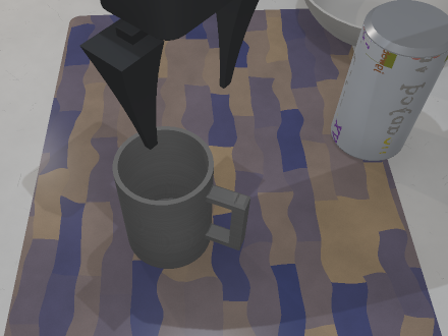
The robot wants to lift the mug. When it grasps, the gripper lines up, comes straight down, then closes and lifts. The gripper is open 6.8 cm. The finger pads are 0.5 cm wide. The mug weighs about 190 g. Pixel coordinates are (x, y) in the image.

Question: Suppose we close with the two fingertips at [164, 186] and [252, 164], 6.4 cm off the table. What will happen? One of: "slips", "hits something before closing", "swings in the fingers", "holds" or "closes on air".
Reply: holds
